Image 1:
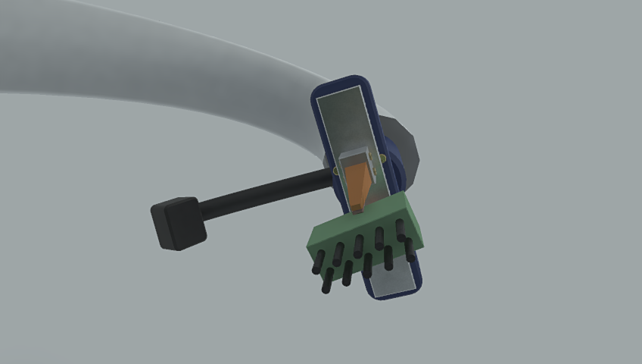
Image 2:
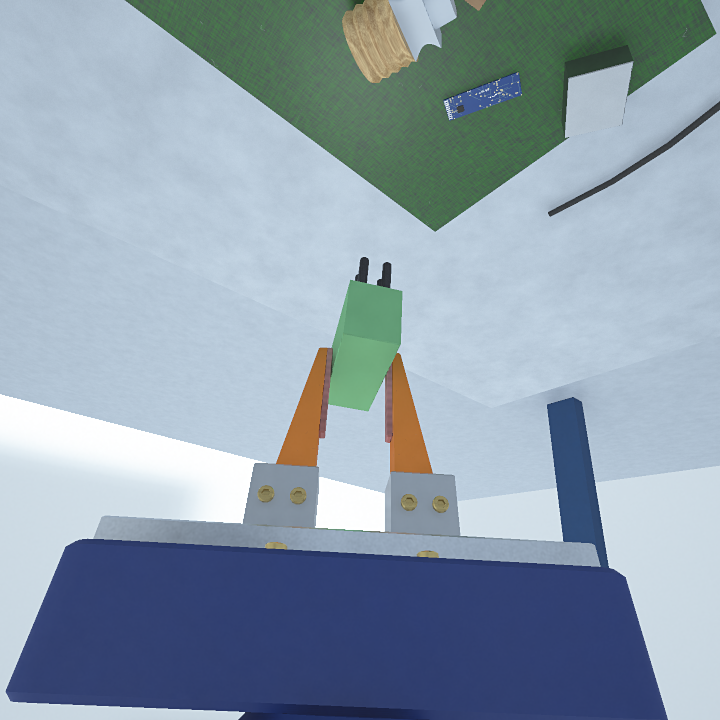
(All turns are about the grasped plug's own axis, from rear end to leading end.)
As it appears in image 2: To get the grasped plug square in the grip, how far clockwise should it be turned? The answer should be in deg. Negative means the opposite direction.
-8

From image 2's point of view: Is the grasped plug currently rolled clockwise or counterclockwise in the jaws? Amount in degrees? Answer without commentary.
8° clockwise

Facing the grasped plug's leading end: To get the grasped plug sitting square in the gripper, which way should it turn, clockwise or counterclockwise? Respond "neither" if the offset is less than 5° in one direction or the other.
Clockwise

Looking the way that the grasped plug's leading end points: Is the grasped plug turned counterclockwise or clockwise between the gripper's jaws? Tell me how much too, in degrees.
8° clockwise
